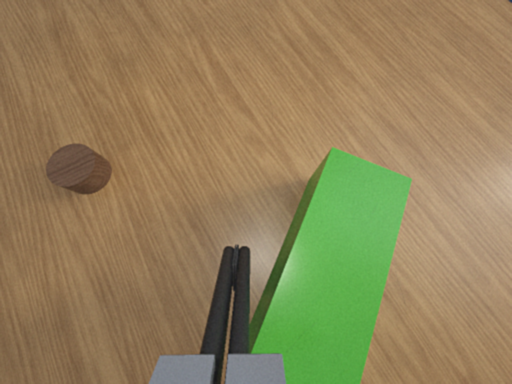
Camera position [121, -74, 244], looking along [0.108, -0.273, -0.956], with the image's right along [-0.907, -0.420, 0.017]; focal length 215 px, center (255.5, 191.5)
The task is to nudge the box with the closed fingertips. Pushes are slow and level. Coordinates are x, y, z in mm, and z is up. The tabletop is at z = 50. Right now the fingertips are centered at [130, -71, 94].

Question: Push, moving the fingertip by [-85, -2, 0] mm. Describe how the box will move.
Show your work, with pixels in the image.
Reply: The push goes from [237, 256] to [359, 312].
In the image, it goes mostly right.
The center of mass is at [321, 263]. Projected to the push's height, it's at [327, 264].
The push's line passes below the center of mass.
Pushing right, below the center of mass, turns it counterclockwise.
Answer: It slides, and turns counterclockwise by about 45° (seen from above).
